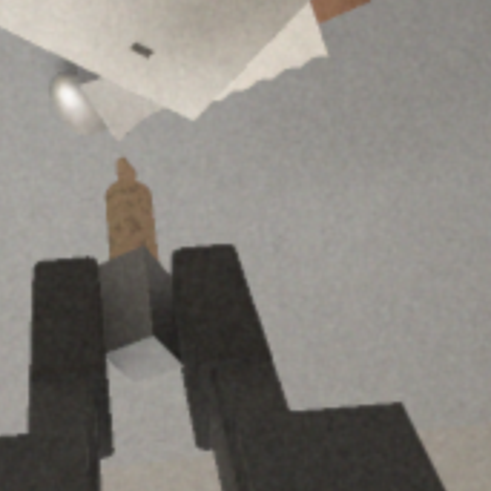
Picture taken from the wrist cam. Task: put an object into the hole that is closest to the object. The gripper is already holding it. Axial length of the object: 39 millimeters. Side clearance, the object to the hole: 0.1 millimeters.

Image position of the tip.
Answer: (125, 164)
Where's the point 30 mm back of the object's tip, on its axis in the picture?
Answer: (138, 310)
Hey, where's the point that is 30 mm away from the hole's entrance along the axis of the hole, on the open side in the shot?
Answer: (159, 175)
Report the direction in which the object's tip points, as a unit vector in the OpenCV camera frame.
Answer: [-0.03, -0.82, 0.57]
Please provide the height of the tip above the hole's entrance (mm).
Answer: 23 mm
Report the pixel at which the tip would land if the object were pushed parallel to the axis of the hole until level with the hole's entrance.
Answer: (115, 71)
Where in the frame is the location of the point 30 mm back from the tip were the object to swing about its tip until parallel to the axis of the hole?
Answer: (142, 313)
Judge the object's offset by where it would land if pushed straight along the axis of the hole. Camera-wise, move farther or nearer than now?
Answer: Nearer
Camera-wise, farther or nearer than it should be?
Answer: Farther
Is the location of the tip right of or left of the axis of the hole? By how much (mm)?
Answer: left, 5 mm
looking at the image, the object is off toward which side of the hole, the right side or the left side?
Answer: the left side
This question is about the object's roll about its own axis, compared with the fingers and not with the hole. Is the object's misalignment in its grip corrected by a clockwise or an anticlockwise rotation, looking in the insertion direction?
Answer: Clockwise
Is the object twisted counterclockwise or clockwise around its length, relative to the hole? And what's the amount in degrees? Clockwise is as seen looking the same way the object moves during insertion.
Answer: Hard to tell from this view: probably between 56° clockwise and 18° clockwise. A closer look or another angle would help.
